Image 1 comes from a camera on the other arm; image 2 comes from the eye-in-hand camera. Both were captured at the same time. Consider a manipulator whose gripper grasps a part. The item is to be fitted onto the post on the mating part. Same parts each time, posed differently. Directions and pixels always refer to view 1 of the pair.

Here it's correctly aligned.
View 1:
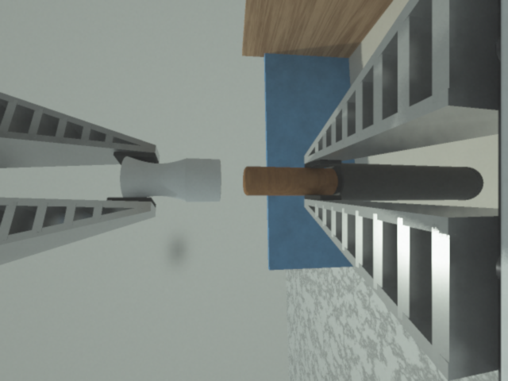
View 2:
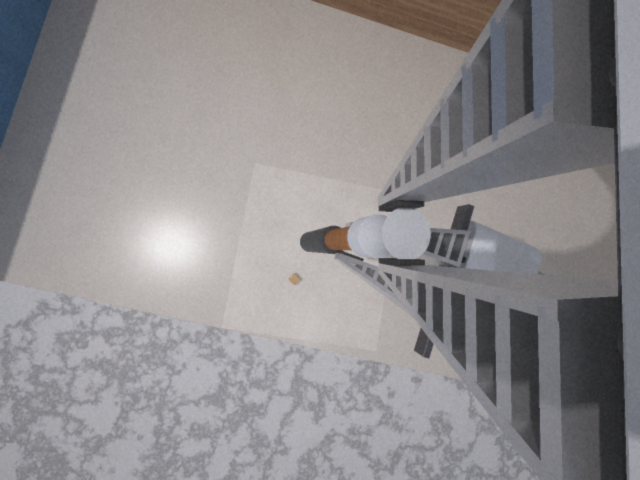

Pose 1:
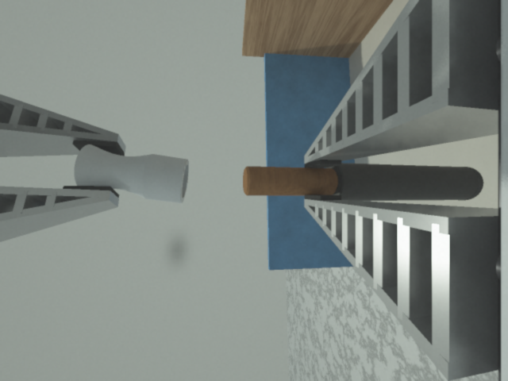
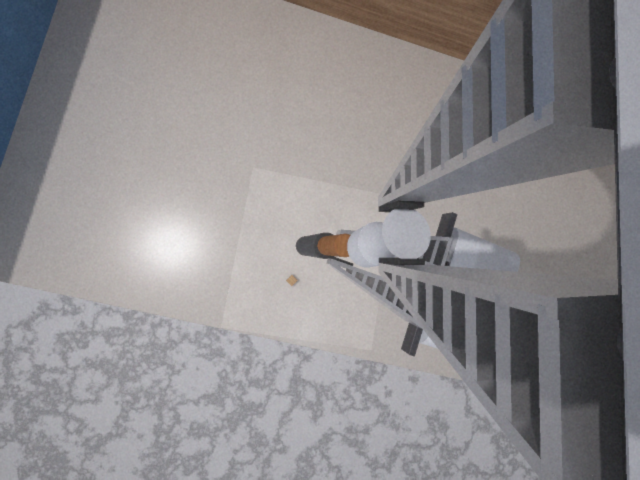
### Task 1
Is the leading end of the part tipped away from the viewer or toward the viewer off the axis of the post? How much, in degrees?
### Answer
3 degrees toward
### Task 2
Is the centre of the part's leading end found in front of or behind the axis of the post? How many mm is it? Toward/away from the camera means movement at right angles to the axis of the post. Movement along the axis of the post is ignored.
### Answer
2 mm in front

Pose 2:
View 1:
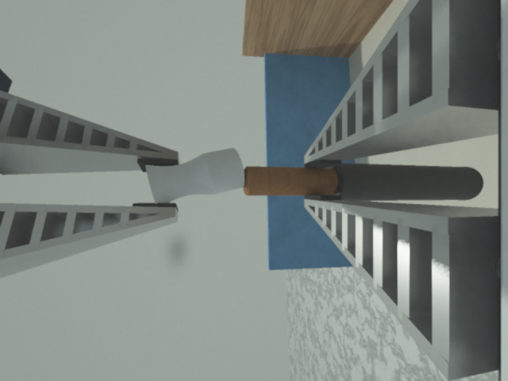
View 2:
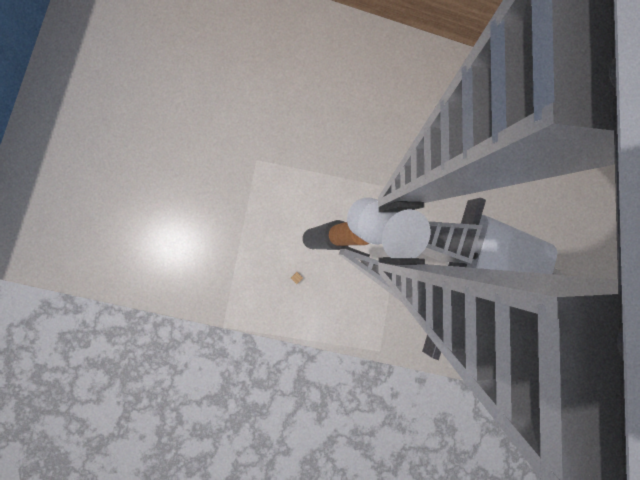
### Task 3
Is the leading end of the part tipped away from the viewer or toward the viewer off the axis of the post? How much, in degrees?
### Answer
8 degrees away
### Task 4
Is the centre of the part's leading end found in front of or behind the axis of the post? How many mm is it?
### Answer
3 mm behind

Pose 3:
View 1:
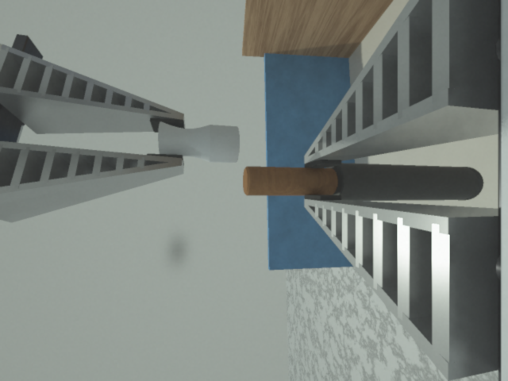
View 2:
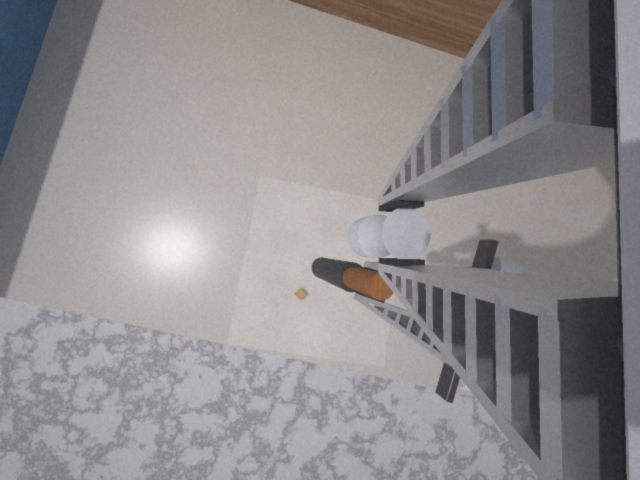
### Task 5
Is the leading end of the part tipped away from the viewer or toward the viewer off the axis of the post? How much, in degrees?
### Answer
0 degrees
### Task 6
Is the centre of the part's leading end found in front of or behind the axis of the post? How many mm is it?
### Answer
22 mm behind
